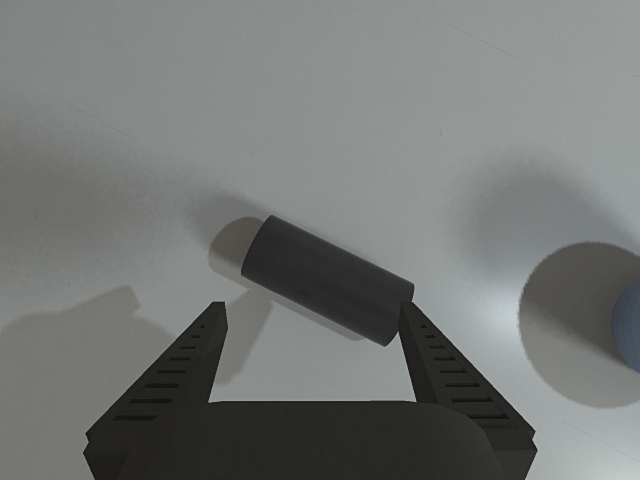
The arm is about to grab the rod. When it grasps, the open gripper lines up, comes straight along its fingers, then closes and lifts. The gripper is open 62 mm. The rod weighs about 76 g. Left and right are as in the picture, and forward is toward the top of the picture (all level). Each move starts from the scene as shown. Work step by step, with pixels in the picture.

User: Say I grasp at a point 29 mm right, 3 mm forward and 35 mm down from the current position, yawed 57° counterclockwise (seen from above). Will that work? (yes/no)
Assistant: Open fingertips: (341, 361) and (414, 246)
Their height above the table: 46 mm
Way in: clear.
Between the pads: nothing. They close 7 mm short of it.
Answer: no

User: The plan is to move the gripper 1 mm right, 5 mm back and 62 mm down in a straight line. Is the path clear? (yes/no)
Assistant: Path of the gripper's tip: (313, 315) to (316, 317)
Height above the table: 81 mm to 19 mm
After 44 mm, a finger hits the rod at (388, 327).
Answer: no

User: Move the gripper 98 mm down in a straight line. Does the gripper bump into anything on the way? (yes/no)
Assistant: Path of the gripper's tip: (313, 315) to (313, 304)
Height above the table: 81 mm to -17 mm
After 42 mm, a finger hits the rod at (387, 319).
Answer: yes

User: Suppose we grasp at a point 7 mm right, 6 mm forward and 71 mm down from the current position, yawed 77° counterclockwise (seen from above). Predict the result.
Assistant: Open fingertips: (313, 351) and (338, 239)
Their height above the table: 10 mm
Way in: clear.
The fingers overlap it by 37 mm from their tips.
Width at the pads: 40 mm
Once gripped, the pads press on it about 10° from head-on.
Weight: about 76 g
Center of mass: (327, 279)
The pads can hold that.
Answer: It's held firmly, and lifts cleanly.

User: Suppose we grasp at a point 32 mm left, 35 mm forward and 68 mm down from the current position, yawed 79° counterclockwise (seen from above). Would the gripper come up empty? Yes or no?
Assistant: Open fingertips: (242, 297) and (266, 186)
Their height above the table: 13 mm
Way in: clear.
The fingers overlap it by 33 mm from their tips.
Width at the pads: 38 mm
Once gripped, the pads press on it about 10° from head-on.
Weight: about 76 g
Center of mass: (327, 279)
The pads can hold that.
Answer: No
